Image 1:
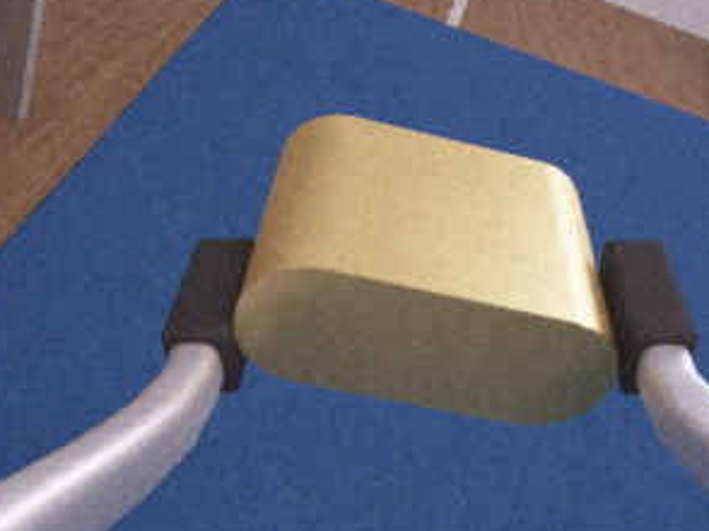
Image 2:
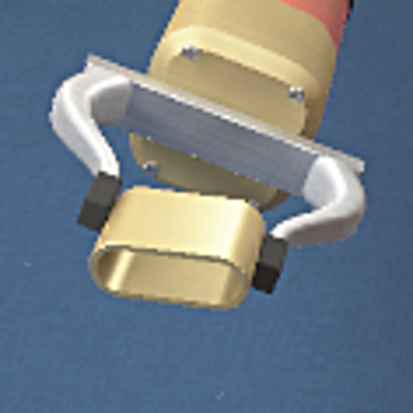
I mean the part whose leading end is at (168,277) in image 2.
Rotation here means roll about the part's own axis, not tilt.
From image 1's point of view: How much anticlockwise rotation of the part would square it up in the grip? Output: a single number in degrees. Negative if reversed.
16
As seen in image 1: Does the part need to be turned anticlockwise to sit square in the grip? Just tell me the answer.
yes
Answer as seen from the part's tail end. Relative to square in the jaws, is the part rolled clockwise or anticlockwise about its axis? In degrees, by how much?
clockwise, 16°
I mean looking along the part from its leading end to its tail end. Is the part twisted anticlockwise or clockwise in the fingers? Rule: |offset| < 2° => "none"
anticlockwise
